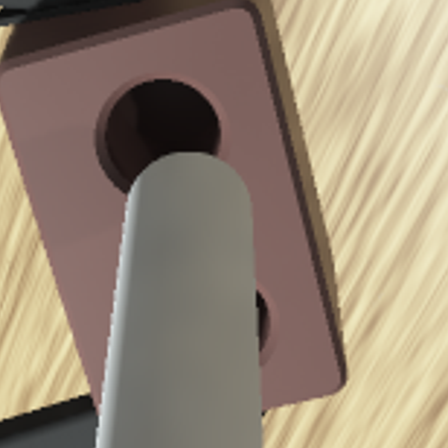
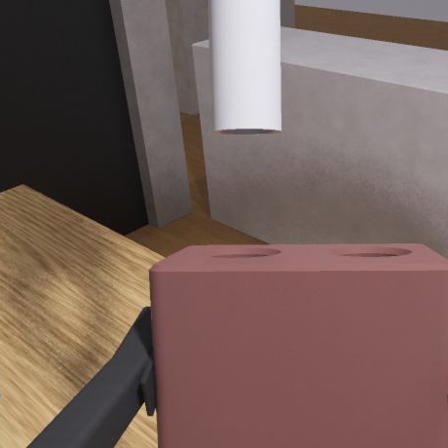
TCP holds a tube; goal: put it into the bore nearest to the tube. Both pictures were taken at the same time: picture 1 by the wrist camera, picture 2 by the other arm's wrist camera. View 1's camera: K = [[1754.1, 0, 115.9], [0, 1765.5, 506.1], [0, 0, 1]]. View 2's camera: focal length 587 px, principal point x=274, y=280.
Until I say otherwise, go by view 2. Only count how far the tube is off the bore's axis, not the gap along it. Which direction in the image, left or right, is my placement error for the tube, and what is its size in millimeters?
Right, 2.2 mm

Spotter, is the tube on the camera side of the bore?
No

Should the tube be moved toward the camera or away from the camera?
toward the camera
